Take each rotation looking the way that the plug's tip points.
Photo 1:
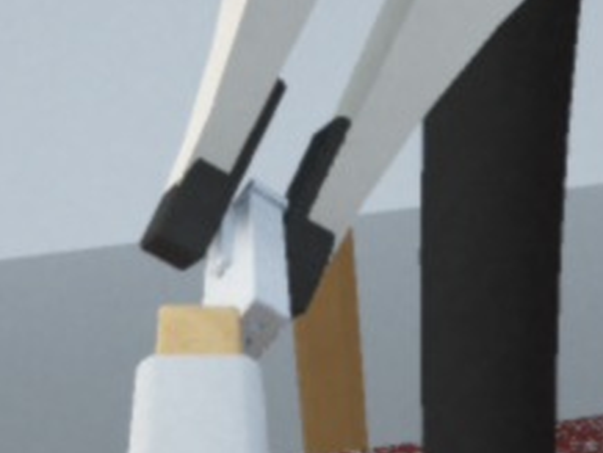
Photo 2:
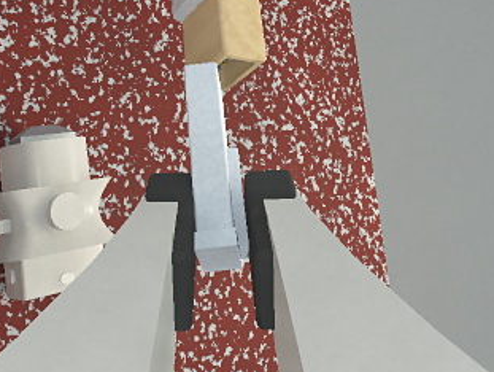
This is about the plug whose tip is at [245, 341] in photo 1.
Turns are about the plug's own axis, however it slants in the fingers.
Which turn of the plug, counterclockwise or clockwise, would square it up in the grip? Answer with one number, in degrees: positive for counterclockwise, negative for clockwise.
-4

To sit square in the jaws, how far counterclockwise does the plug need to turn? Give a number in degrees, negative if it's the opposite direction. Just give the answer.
-4
